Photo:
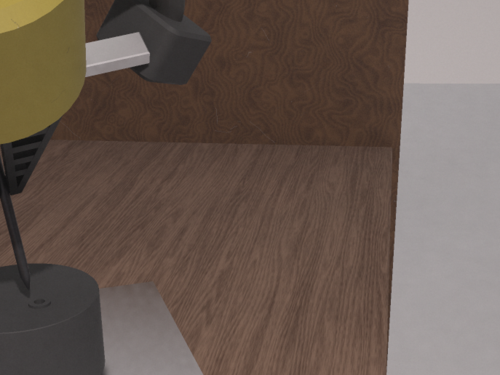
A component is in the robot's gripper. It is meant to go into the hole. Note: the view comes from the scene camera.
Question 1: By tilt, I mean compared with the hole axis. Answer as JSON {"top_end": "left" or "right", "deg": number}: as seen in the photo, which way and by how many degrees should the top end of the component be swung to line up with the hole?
{"top_end": "right", "deg": 7.1}
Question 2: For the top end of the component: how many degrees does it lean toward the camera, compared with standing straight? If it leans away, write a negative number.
-5.9°
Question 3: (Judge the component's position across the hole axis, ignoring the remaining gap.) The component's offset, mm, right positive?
-4.0 mm
